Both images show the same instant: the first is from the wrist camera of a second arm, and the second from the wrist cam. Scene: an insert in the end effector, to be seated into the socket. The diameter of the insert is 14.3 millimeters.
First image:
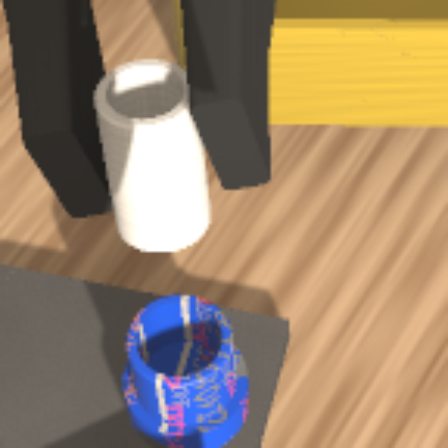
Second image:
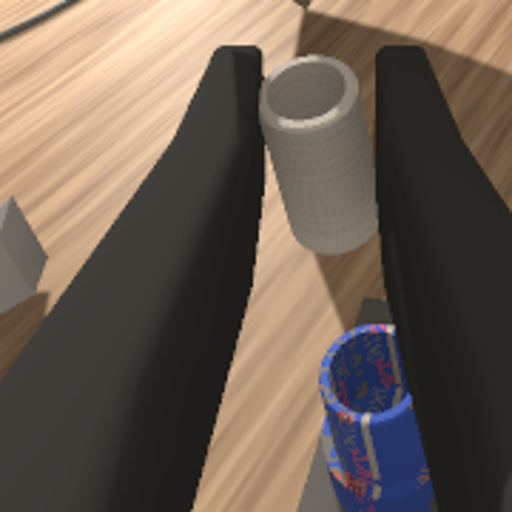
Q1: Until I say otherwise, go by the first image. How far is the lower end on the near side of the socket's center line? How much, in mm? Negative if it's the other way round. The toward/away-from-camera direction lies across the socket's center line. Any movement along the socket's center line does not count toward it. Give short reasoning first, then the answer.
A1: The first image: lower end at (163, 217), socket at (179, 338)
The second image: lower end at (335, 211), socket at (372, 370)
Let g be the gap along the axis, d the offset away from the first image's camera, and s the offset to the right in the first image
s ≈ 0.3 mm
In the first image it looks 18.3 mm out along the axis: 0.51 g + 0.86 d = 18.3
In the second image it looks 20.9 mm out along the axis: 0.61 g - 0.79 d + 0.05 s = 20.9
Solving: g = 35.0 mm, d = 0.6 mm
So: -0.6

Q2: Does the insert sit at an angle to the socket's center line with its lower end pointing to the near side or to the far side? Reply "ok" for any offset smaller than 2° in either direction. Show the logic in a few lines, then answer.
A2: Lower end at (163, 217)
20 mm back along its center line: (149, 119)
If it were straight, that would be at (151, 134)
The difference has a component of 16.3 px to the far side
At about 5.65 px/mm, that's 16.3 / 5.65 = 2.9 mm
Its tail end leans asin(2.9 / 20) = 8° that way, so its lower end points to the near side
So: Near side
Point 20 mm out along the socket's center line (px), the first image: (169, 275)
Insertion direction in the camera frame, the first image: [0.02, 0.53, 0.85]
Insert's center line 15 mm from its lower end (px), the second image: (318, 142)
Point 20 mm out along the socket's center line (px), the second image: (353, 281)
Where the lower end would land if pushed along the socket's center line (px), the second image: (370, 374)
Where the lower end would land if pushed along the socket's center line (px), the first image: (180, 334)
